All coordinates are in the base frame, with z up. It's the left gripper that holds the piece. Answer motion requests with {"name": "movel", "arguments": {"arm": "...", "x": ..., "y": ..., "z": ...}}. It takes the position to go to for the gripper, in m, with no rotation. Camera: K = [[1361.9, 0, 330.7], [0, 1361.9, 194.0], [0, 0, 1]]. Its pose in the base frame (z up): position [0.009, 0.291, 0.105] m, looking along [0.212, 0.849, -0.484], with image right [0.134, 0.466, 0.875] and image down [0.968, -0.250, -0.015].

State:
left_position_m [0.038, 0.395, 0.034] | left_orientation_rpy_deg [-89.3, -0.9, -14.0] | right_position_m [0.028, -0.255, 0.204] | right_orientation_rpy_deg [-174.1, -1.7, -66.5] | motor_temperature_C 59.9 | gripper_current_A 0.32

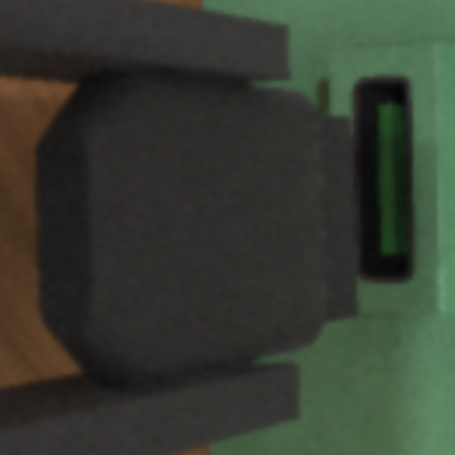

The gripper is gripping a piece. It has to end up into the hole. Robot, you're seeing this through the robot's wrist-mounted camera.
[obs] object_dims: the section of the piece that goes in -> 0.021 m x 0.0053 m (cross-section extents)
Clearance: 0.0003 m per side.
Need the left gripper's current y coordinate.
0.395
